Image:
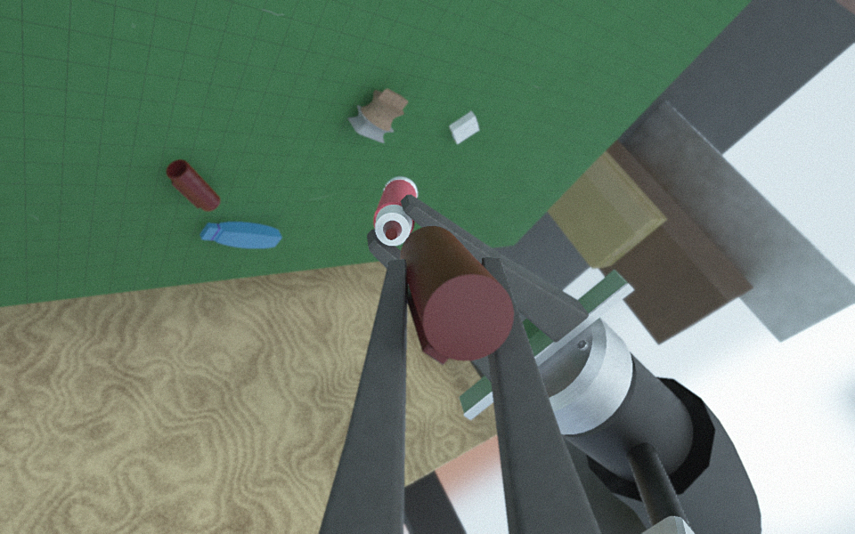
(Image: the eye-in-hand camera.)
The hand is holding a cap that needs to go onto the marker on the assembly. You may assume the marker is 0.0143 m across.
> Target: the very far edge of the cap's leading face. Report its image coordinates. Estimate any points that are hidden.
(428, 284)

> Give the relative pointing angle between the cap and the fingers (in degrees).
33 degrees

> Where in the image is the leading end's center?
(430, 255)

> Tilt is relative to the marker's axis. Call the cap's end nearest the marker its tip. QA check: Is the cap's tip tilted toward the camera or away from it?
The tip is tilted 6° away from the camera.

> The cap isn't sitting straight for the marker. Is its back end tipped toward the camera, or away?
Toward

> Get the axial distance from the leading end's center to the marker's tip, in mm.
24 mm

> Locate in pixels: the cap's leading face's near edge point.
(433, 225)

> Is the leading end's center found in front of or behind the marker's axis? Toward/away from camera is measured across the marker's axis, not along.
In front

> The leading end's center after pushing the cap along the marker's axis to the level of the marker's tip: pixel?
(429, 233)

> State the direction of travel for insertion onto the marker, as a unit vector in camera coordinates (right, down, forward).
[-0.01, -0.36, 0.93]

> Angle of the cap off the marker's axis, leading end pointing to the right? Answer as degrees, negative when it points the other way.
-7

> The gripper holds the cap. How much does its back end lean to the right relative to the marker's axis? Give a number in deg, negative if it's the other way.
7

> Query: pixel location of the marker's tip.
(391, 234)

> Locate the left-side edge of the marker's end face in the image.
(385, 234)

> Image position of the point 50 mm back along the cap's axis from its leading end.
(465, 313)

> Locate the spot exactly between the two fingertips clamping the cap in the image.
(443, 270)

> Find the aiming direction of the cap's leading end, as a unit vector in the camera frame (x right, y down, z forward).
[-0.14, -0.27, 0.95]
